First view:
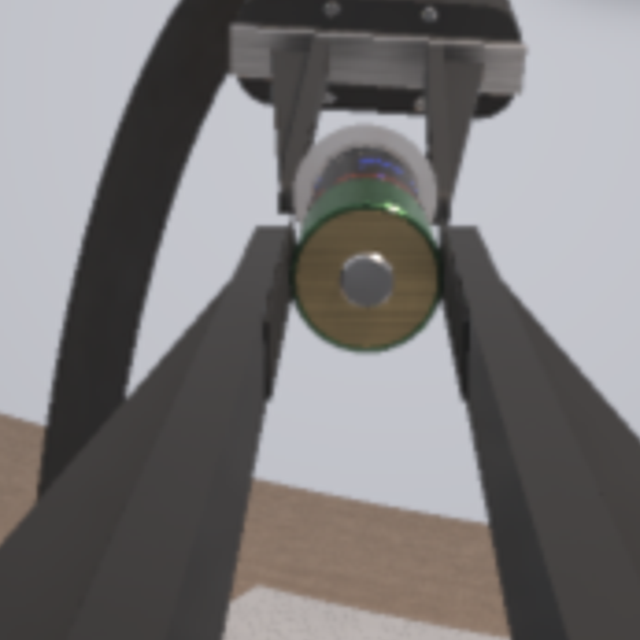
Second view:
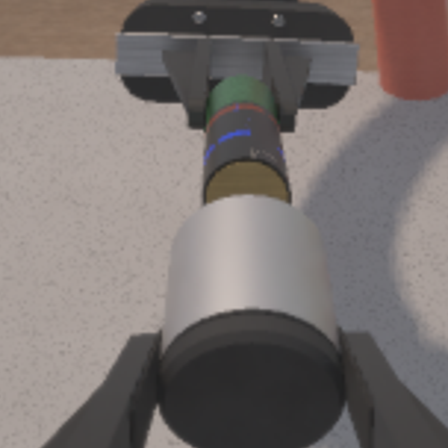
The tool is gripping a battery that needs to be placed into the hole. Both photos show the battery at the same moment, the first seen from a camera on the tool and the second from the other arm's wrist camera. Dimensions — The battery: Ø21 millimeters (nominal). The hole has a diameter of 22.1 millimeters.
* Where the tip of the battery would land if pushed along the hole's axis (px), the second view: (248, 268)
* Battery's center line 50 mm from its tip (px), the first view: (365, 251)
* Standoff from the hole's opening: 26 mm
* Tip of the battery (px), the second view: (246, 199)

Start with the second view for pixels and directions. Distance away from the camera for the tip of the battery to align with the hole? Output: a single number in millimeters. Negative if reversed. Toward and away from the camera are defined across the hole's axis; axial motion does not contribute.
-2

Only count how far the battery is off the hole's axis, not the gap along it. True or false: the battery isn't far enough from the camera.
False
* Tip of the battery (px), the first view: (364, 203)
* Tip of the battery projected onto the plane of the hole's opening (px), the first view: (364, 204)
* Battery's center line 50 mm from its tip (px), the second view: (242, 129)
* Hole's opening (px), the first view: (365, 195)
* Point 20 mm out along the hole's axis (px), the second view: (246, 207)
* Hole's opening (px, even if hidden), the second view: (248, 261)

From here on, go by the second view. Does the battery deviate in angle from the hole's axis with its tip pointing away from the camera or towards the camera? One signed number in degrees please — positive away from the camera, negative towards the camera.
-9

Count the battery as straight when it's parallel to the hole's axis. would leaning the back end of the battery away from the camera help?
no
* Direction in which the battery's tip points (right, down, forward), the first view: [-0.03, -0.04, 1.00]
